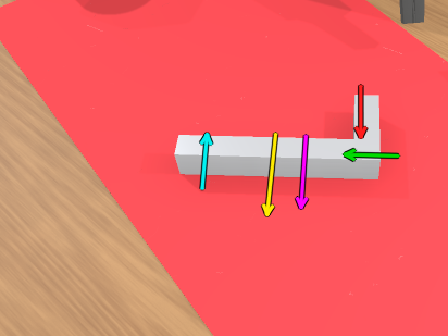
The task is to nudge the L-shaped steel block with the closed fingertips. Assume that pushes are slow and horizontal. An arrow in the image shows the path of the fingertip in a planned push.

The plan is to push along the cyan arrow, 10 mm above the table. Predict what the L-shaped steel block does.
It slides, and turns clockwise by about 25° (seen from above).
